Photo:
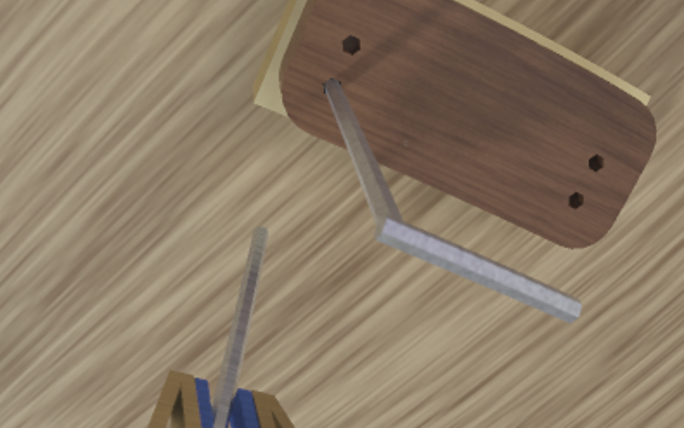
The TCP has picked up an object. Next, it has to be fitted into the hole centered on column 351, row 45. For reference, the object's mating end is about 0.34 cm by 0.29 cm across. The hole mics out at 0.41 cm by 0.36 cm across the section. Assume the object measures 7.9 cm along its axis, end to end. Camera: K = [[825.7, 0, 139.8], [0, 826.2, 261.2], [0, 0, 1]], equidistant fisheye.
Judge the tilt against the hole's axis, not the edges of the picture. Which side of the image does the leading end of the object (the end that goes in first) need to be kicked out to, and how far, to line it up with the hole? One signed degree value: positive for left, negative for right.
8°
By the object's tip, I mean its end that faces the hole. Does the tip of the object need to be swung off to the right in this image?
No.
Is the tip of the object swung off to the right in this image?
Yes.
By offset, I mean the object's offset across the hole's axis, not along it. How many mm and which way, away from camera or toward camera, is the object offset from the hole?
34.6 mm away from the camera.
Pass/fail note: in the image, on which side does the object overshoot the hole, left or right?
Left
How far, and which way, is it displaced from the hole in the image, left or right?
26.7 mm left
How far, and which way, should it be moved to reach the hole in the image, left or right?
26.7 mm right
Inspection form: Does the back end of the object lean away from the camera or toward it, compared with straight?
The back end leans 5° away from the camera.
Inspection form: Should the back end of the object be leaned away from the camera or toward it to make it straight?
The back end should be leaned 5° toward the camera.
